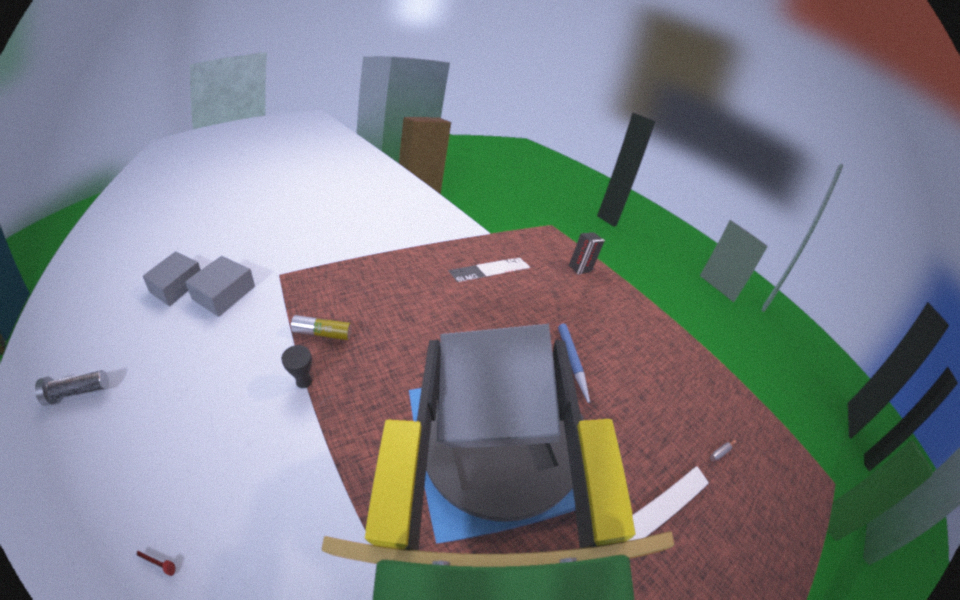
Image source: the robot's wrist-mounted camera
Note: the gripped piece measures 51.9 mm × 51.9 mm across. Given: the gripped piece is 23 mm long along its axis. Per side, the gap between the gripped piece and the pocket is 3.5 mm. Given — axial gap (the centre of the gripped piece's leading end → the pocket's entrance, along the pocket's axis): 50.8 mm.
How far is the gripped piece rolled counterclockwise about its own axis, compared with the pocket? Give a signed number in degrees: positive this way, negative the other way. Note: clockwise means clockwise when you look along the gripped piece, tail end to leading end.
-15
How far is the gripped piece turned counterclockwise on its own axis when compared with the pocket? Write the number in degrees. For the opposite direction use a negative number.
-15
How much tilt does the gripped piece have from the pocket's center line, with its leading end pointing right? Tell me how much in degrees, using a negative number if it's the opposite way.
8
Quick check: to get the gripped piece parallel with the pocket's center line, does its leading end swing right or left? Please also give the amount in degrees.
Left, 8 degrees
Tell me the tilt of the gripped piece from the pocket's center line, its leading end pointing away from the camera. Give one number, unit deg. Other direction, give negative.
17
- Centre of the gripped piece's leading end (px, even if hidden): (501, 395)
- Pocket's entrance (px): (498, 436)
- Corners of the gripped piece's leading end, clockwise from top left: (453, 353), (547, 344), (556, 440), (451, 446)
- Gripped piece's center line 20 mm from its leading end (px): (496, 382)
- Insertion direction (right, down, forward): [0.01, 0.75, 0.66]
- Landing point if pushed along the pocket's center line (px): (497, 437)
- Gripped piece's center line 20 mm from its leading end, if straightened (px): (503, 371)
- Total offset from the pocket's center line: 0.8 mm
